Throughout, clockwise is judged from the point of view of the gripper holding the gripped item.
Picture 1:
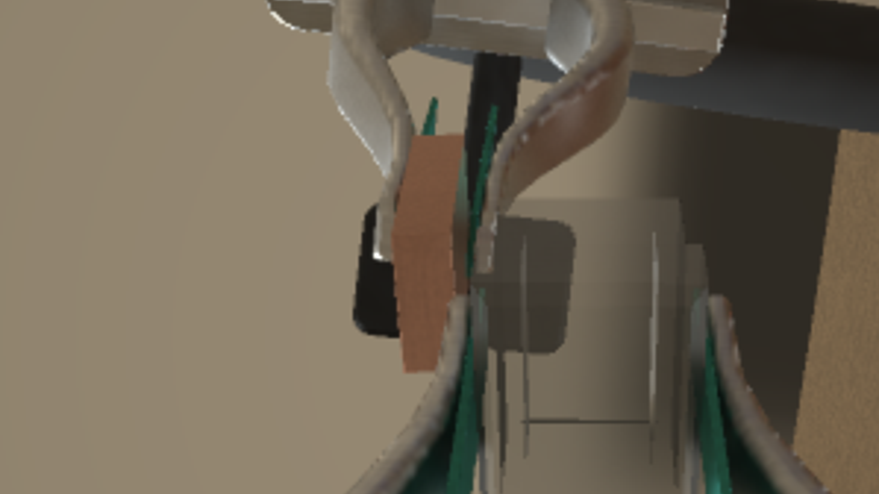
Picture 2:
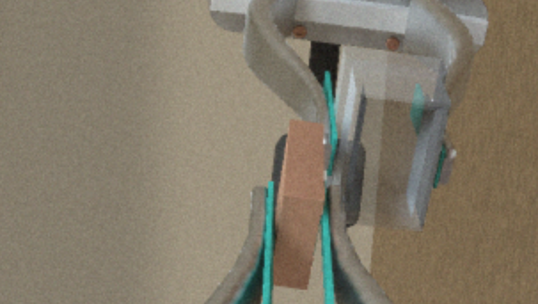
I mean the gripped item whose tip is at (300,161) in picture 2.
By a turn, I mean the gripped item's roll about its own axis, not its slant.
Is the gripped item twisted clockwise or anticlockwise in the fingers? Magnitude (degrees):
9° clockwise
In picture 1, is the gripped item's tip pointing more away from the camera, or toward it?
Toward
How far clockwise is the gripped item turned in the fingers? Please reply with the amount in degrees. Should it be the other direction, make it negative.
9
